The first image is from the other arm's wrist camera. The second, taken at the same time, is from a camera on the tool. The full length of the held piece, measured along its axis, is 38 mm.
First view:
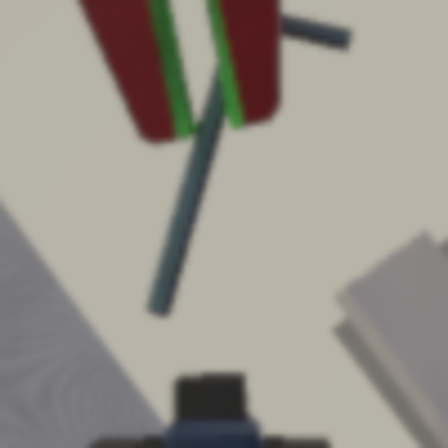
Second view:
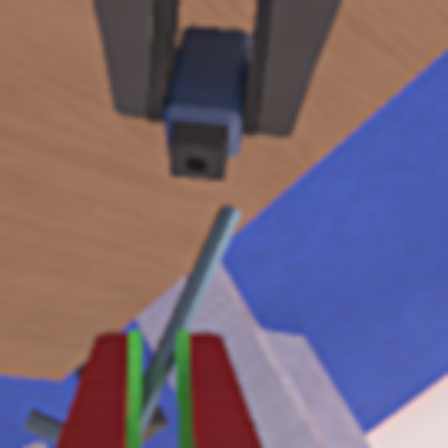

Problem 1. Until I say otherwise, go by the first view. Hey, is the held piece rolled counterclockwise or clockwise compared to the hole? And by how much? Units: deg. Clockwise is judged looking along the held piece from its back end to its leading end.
Unclear from this view: somewhere between 41° clockwise and 15° counterclockwise. A closer look or another angle would help.
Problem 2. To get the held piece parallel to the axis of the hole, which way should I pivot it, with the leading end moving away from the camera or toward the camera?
Away
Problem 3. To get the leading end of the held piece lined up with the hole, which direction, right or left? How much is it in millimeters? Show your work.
Leading end at (157, 314), hole at (210, 375)
Gap along the axis ≈ 6.9 mm
Pushed straight in, it lands at (159, 376)
Its miss has a component of 50.9 px left
Scale that way ≈ 9.02 px/mm
Offset = 50.9 / 9.02 = 5.6 mm
Answer: 5.6 mm right
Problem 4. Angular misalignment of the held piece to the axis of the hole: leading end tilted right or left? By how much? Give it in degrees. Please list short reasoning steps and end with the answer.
Leading end at (157, 314)
20 mm back along its center line: (204, 146)
If it were straight, that would be at (152, 133)
The difference has a component of 52.0 px right
At about 8.97 px/mm, that's 52.0 / 8.97 = 5.8 mm
Its back end leans asin(5.8 / 20) = 17° that way, so its leading end points left
Answer: 17° left
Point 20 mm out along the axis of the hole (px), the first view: (204, 193)
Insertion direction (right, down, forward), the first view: [0.02, 0.99, 0.15]
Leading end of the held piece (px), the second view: (230, 209)
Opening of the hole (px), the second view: (196, 164)
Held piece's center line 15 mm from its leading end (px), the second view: (186, 308)
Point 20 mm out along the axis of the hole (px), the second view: (173, 285)
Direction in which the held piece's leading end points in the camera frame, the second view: [0.40, -0.87, 0.29]
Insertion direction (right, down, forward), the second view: [0.16, -0.80, 0.58]
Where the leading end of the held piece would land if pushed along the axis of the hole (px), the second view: (237, 169)
